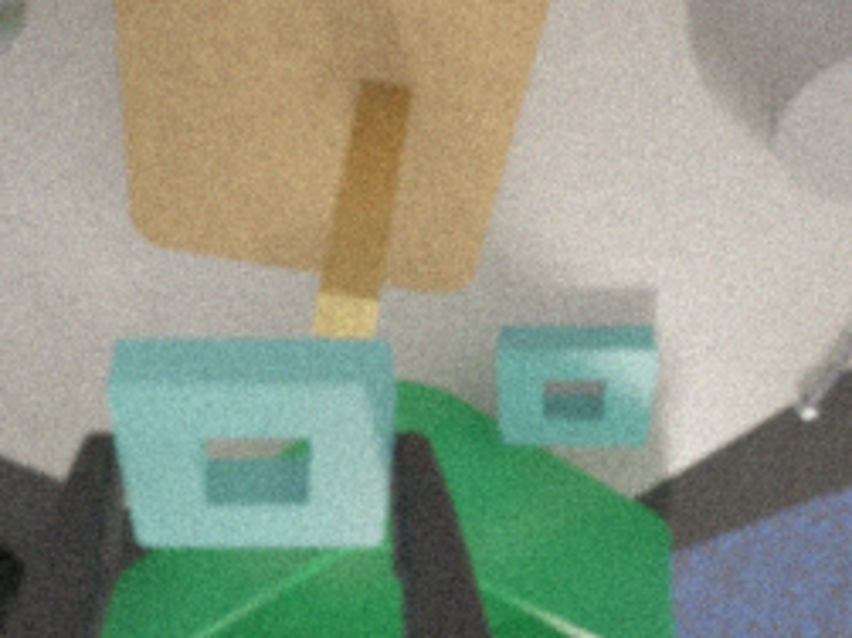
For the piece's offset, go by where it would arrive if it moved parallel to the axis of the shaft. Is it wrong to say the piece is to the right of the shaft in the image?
Yes
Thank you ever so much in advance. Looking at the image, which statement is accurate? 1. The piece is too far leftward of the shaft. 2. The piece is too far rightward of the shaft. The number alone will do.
1
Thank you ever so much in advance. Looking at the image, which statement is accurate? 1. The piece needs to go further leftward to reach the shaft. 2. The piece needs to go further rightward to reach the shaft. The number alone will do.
2
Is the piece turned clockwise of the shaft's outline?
No.
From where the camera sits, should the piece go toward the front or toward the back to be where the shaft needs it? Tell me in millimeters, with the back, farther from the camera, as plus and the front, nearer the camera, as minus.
+2 mm
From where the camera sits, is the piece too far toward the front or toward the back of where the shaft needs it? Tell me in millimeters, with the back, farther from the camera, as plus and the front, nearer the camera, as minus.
-2 mm
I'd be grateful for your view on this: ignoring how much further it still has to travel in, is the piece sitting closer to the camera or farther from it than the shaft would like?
closer
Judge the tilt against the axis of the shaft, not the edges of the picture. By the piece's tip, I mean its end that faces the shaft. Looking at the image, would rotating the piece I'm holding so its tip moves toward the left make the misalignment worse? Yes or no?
Yes
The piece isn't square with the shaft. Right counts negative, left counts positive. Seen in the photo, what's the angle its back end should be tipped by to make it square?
8.4°
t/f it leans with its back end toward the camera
true
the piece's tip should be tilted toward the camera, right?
yes
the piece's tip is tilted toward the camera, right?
no
